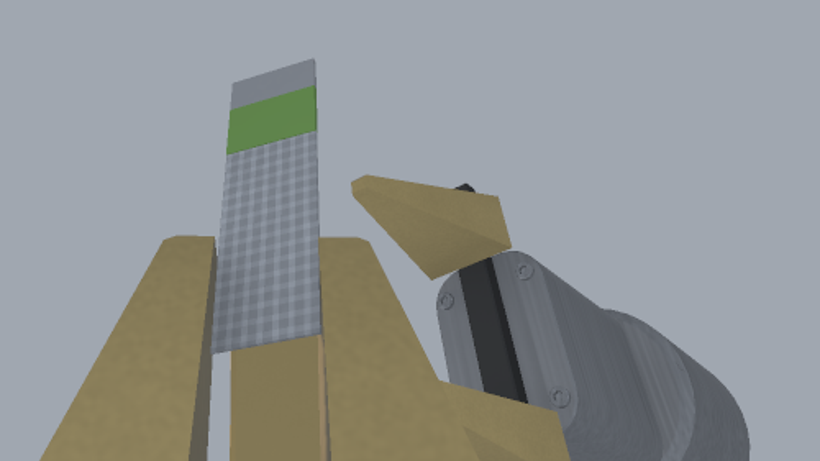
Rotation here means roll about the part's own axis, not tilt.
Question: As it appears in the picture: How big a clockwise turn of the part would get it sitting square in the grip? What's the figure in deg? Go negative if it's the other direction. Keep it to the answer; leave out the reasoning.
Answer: 23
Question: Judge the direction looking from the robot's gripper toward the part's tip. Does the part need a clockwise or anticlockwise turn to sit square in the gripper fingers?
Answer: clockwise
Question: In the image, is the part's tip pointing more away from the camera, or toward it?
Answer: away
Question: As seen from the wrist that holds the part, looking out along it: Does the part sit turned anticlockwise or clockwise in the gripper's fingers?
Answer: anticlockwise
